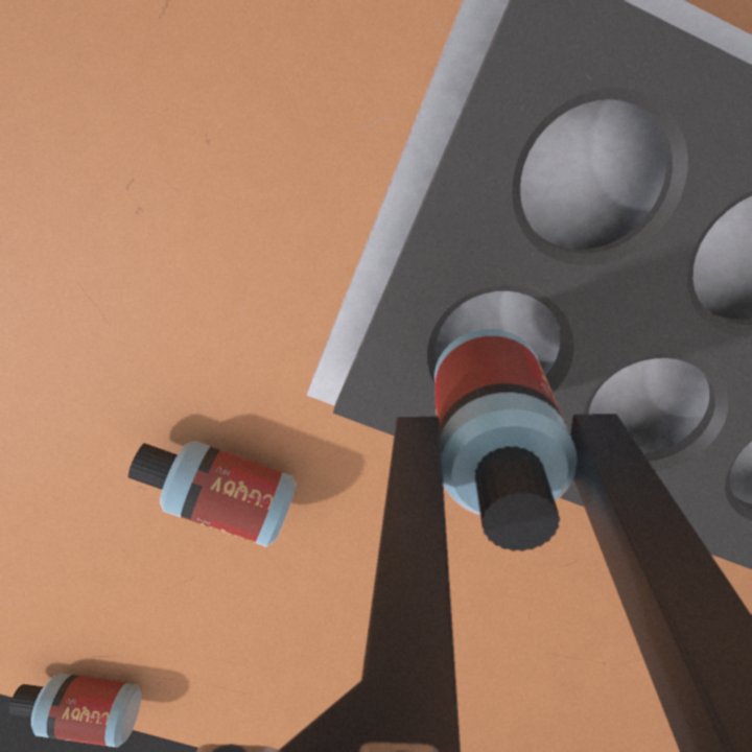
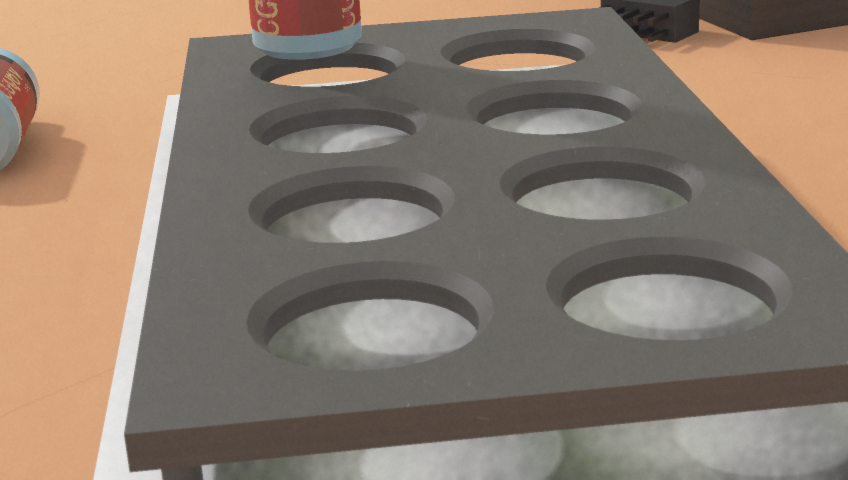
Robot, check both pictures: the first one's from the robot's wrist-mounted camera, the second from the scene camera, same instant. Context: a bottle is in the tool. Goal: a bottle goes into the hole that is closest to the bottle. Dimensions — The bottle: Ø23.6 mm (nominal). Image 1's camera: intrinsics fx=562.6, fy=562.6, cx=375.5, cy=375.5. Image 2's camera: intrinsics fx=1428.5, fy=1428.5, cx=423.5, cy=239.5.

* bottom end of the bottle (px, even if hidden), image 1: [485, 372]
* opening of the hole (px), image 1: [499, 354]
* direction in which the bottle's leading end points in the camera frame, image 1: [0.06, -0.47, 0.88]
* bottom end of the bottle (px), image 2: [308, 46]
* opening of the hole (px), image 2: [328, 63]
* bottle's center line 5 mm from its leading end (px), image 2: [306, 24]
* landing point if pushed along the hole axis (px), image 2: [309, 62]
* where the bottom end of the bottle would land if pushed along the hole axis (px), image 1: [484, 365]

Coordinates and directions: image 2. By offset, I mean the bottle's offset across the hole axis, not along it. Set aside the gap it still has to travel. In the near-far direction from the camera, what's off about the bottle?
It's too far from the camera.

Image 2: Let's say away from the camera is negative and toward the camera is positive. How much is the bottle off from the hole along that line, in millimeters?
-2 mm

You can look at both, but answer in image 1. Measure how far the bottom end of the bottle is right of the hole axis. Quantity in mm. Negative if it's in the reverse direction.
-4
